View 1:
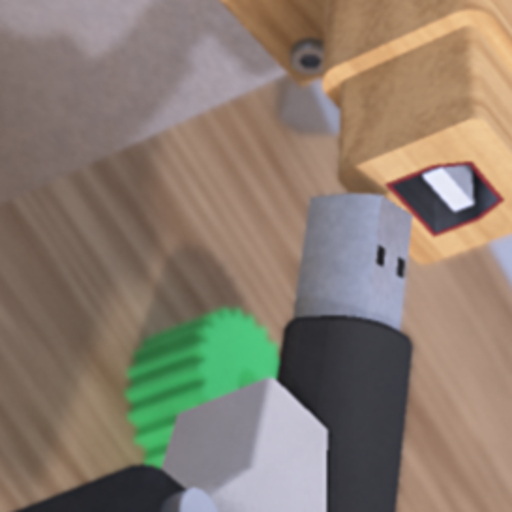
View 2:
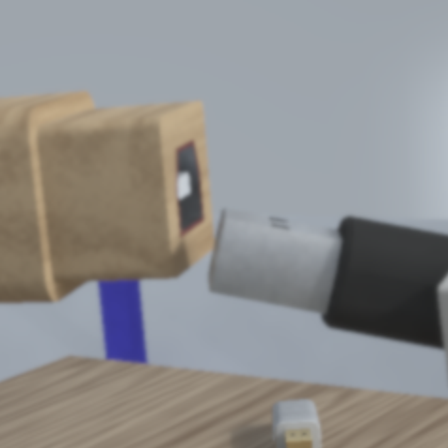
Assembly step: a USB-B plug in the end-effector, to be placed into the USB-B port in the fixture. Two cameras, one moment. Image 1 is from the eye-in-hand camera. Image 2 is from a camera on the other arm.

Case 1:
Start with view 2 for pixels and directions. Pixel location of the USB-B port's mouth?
(188, 186)
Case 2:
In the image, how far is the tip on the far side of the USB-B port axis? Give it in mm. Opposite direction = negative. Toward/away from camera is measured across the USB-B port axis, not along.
-6.2
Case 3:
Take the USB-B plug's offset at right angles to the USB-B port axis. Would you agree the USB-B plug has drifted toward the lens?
Yes
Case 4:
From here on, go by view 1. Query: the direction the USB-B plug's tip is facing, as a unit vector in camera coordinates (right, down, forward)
[0.13, -0.90, 0.42]
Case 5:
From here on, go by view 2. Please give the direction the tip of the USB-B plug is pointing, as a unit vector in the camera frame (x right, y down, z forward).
[-0.98, -0.19, 0.01]
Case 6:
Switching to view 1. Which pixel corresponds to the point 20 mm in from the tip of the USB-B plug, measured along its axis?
(338, 419)
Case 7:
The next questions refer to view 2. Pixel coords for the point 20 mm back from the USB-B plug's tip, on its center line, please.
(412, 285)
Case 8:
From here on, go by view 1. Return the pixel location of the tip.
(365, 206)
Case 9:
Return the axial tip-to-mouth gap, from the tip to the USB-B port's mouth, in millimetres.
4.2 mm
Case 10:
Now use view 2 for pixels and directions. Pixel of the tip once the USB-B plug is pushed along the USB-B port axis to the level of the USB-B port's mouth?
(174, 249)
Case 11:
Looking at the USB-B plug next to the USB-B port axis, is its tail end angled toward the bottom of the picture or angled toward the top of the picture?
Down
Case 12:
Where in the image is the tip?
(215, 247)
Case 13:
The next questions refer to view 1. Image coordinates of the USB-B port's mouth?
(448, 196)
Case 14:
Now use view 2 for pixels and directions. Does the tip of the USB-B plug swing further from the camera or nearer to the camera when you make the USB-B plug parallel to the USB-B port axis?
Further
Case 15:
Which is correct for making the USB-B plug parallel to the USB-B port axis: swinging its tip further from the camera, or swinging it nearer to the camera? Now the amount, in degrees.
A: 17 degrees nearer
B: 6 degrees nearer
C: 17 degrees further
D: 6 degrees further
C
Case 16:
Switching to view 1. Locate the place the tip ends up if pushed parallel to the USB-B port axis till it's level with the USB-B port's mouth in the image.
(365, 173)
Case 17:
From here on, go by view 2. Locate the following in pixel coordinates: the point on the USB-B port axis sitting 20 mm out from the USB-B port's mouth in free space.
(381, 175)
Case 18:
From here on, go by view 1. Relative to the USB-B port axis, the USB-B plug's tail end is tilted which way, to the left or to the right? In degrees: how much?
Left, 7 degrees
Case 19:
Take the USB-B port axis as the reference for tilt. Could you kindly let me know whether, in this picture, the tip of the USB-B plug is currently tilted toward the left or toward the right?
The tip is tilted toward the right.
